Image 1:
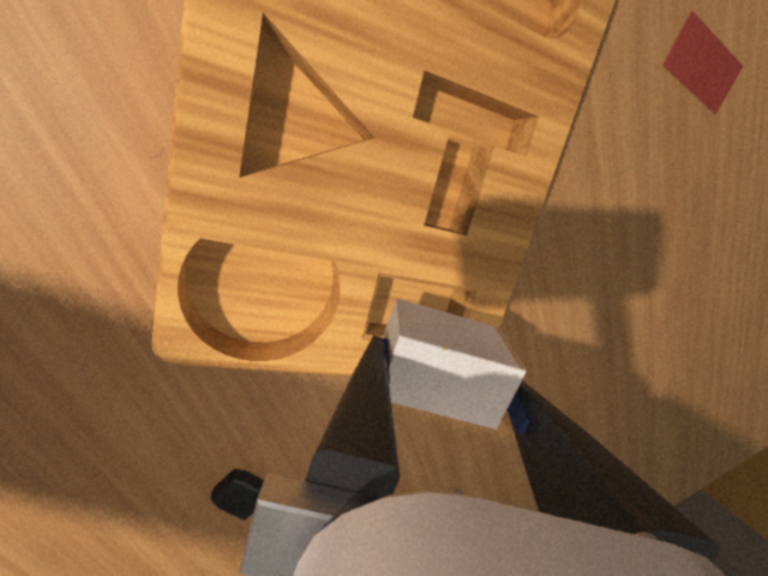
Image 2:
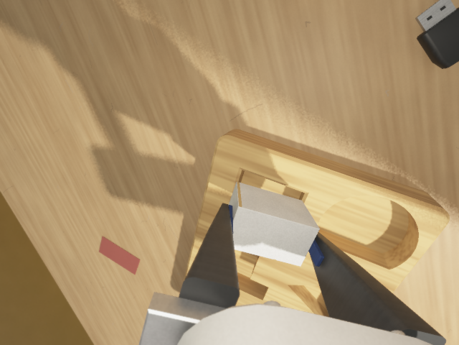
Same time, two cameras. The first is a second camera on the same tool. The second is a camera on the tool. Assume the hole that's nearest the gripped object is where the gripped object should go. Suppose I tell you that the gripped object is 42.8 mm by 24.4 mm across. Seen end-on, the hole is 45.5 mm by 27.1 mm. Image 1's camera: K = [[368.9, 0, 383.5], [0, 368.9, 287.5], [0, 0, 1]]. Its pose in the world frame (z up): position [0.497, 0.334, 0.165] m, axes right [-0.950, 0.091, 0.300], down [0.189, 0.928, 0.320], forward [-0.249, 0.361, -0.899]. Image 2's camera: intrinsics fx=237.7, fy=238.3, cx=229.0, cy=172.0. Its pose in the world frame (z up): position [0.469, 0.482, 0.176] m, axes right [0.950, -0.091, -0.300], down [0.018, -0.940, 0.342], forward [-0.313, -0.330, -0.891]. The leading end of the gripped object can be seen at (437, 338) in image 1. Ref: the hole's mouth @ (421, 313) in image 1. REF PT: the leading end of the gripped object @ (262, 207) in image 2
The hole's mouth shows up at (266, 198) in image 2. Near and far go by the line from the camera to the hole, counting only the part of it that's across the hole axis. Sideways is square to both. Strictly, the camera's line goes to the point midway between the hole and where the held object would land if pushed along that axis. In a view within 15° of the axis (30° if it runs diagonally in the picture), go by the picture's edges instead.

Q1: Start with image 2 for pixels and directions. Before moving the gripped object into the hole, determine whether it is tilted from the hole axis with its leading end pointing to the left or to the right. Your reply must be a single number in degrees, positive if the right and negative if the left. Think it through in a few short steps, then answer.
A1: Leading end at (262, 207)
30 mm back along its center line: (270, 236)
If it were straight, that would be at (252, 235)
The difference has a component of 17.1 px to the right
At about 1.99 px/mm, that's 17.1 / 1.99 = 8.6 mm
Its rear end leans asin(8.6 / 30) = 17° that way, so its leading end points to the left
Answer: -17

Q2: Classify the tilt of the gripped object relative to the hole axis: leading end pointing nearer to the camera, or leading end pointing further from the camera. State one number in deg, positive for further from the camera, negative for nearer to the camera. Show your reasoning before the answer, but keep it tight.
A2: Leading end at (262, 207)
30 mm back along its center line: (270, 236)
If it were straight, that would be at (252, 235)
The difference has a component of 4.2 px nearer to the camera
At about 1.6 px/mm, that's 4.2 / 1.6 = 2.6 mm
Its rear end leans asin(2.6 / 30) = 5° that way, so its leading end points further from the camera
Answer: 5

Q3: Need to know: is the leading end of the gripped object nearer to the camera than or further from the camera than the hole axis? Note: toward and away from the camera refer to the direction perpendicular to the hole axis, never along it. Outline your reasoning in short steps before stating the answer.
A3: Image 2: leading end at (262, 207), hole at (266, 198)
Image 1: leading end at (437, 338), hole at (421, 313)
Let g be the gap along the axis, d the offset away from image 2's camera, and s the offset to the right in image 2
s ≈ 0.1 mm
In image 2 it looks 6.0 mm out along the axis: 0.47 g + 0.88 d = 6.0
In image 1 it looks 11.6 mm out along the axis: 0.54 g - 0.45 d - 0.71 s = 11.6
Solving: g = 18.9 mm, d = -3.3 mm
Answer: nearer

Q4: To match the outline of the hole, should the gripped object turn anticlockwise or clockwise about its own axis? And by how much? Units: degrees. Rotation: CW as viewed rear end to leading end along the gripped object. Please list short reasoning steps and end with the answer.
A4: Across its leading end, its midline runs from (230, 198) to (294, 216)
Matched to the hole, that would run from (230, 199) to (294, 215)
So it's rolled about 2° clockwise
Answer: anticlockwise, 2 degrees
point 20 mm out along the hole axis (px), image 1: (441, 333)
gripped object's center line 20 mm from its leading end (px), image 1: (445, 365)
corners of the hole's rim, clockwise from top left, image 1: (381, 277), (473, 292), (455, 345), (366, 336)
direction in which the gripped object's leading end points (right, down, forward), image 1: [0.00, -0.35, 0.94]
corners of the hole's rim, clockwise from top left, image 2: (241, 170), (304, 194), (290, 226), (231, 202)
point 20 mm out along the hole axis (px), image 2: (260, 212)
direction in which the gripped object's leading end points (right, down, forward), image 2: [0.00, -0.35, 0.94]
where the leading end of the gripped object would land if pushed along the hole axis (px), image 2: (267, 195)
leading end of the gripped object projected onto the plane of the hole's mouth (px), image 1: (419, 320)

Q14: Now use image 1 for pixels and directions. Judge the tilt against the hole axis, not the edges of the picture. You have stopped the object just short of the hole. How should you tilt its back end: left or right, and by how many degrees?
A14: Right, 13°

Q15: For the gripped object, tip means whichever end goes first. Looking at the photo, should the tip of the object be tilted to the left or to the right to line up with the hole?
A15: To the left.
